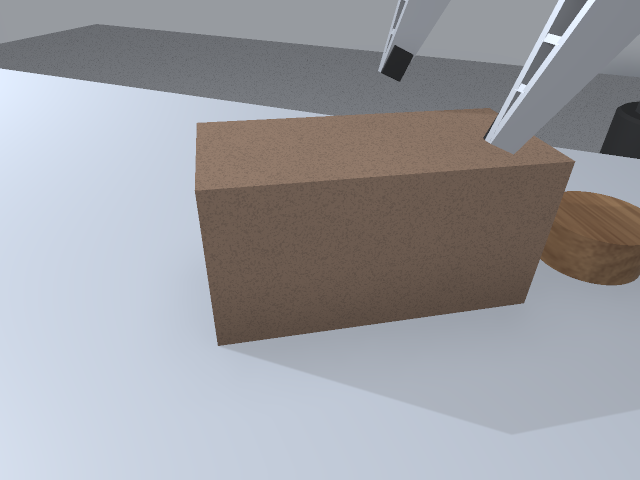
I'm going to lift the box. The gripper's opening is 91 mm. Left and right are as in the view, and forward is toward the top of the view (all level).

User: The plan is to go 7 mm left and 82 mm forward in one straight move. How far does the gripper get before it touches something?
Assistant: All the way
